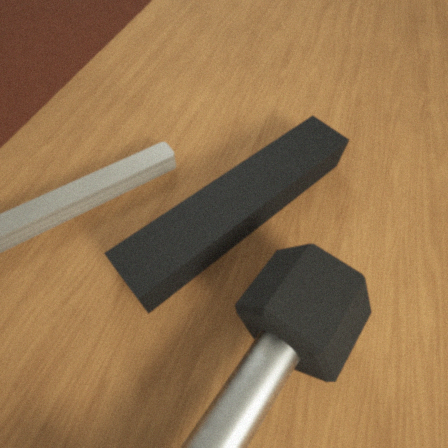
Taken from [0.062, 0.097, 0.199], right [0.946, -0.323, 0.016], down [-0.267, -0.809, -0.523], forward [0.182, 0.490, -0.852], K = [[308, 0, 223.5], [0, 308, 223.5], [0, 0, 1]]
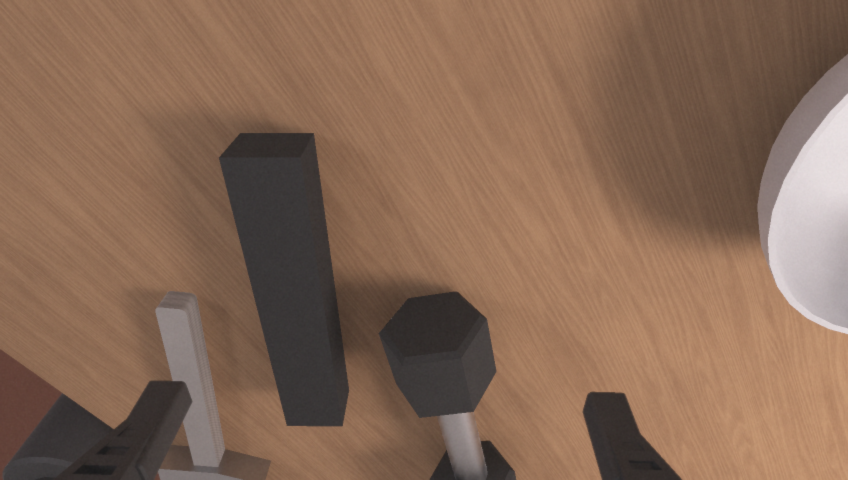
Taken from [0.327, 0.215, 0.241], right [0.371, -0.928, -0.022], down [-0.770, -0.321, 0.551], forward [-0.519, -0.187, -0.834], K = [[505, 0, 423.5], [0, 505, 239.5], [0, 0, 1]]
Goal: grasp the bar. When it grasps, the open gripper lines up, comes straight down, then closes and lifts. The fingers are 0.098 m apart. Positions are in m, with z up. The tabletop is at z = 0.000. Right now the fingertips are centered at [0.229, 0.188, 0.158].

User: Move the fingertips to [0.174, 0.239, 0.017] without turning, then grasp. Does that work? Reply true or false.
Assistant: true
